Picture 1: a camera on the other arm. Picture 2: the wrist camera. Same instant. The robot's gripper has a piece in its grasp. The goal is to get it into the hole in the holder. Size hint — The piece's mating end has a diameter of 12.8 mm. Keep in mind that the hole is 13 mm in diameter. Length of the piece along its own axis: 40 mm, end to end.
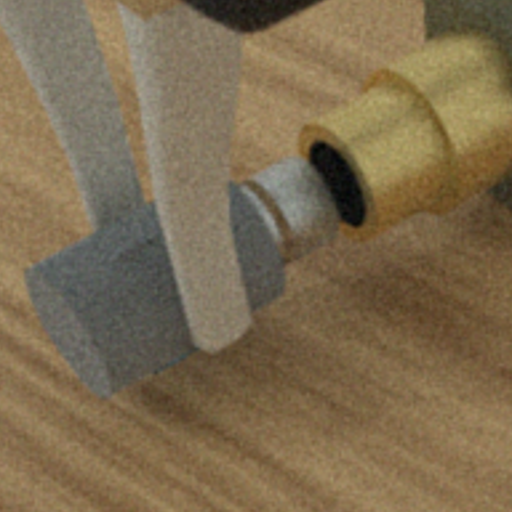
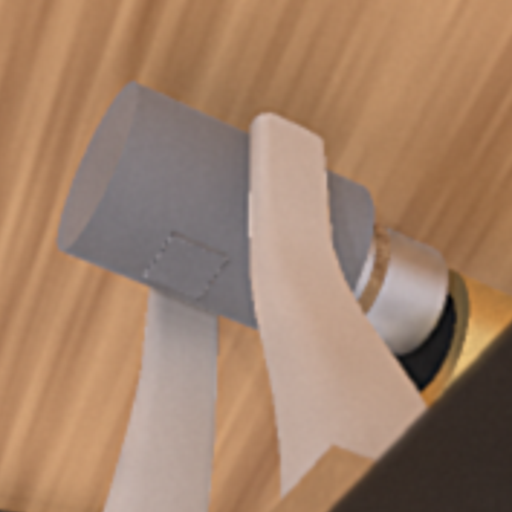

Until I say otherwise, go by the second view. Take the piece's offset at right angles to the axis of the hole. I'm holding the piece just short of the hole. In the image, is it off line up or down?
up
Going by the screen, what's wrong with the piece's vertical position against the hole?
It's high
